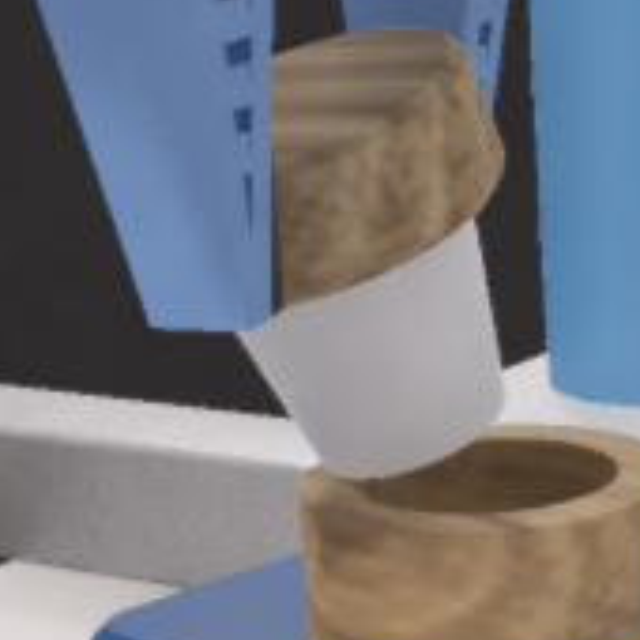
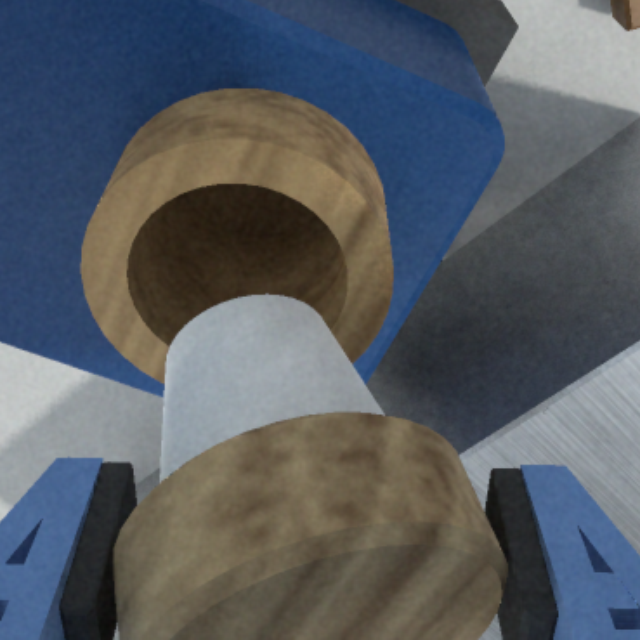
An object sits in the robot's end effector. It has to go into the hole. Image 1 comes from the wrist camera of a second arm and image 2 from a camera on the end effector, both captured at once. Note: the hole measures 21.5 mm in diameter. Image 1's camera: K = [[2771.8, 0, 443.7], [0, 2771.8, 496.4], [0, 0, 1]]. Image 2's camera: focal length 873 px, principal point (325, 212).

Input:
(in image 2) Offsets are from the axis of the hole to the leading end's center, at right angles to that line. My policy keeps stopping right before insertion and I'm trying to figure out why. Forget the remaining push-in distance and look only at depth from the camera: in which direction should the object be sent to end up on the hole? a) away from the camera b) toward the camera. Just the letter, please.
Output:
b
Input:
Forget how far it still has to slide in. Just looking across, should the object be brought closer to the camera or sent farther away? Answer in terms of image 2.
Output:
closer
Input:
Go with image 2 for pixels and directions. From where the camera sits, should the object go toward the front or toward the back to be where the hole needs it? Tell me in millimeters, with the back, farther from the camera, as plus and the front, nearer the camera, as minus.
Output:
-5 mm
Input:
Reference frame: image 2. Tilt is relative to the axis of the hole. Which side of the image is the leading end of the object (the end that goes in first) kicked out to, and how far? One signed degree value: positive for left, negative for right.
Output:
17°
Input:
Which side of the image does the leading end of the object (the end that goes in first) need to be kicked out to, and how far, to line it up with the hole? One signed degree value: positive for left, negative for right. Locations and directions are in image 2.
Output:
-17°
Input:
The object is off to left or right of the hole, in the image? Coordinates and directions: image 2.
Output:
Right
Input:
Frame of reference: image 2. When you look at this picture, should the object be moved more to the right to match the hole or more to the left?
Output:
left
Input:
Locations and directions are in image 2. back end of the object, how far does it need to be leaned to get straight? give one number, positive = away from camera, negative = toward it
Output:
-9°
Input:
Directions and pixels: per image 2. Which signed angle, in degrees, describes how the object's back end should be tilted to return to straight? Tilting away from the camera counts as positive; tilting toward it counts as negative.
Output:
-9°
